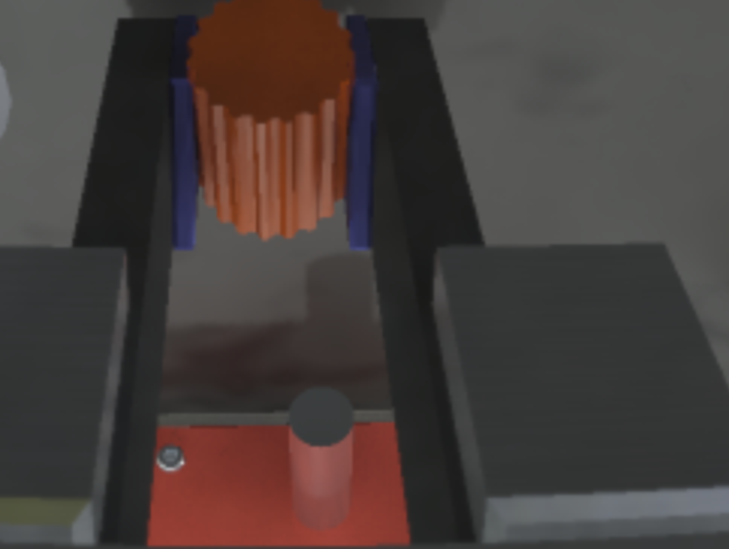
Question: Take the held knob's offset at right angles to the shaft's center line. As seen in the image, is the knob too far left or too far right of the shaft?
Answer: Too far left
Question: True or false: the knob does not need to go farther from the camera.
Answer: True
